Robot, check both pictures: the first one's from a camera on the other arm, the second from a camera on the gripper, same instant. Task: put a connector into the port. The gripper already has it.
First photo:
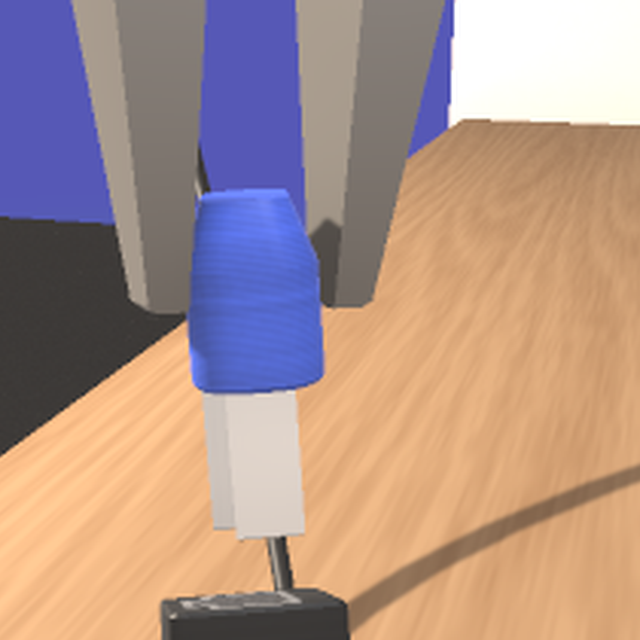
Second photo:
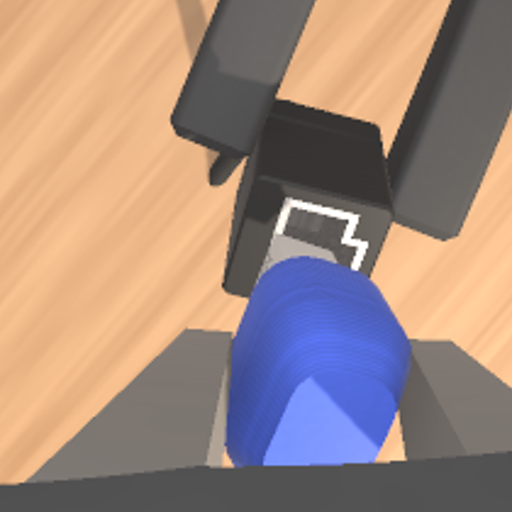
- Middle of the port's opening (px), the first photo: x=248, y=599
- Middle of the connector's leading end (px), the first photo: x=268, y=518
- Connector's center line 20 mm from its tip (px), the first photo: x=253, y=322
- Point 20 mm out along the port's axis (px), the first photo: x=236, y=399
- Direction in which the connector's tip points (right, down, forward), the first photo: [0.07, 0.97, 0.25]
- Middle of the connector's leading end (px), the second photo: x=284, y=288
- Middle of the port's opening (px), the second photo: x=306, y=254
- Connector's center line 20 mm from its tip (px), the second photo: x=308, y=368
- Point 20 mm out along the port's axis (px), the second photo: x=305, y=367
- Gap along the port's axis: 7.9 mm
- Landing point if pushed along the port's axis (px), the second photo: x=286, y=248
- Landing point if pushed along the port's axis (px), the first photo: x=273, y=598
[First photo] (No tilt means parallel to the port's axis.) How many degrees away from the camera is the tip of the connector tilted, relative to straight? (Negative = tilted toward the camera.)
18°
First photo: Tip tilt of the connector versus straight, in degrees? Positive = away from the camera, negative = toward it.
+18°
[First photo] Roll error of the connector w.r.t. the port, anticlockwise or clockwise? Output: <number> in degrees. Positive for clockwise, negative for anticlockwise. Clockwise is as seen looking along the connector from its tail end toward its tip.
6
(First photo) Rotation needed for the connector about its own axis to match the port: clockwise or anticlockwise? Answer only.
Anticlockwise
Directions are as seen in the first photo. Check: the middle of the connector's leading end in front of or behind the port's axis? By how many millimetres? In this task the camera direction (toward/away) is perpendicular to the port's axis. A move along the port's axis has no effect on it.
0.2 mm behind
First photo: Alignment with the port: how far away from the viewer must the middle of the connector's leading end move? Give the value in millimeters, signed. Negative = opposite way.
-0.2
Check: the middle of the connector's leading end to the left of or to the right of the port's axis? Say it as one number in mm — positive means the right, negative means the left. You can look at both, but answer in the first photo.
2.5
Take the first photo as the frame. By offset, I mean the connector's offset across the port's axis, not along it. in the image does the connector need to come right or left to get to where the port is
left
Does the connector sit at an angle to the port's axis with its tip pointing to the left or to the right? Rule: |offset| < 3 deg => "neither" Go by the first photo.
neither
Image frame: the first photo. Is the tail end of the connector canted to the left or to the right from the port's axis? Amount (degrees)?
1 deg left
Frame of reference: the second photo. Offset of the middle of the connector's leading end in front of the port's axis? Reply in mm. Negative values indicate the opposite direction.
0.8
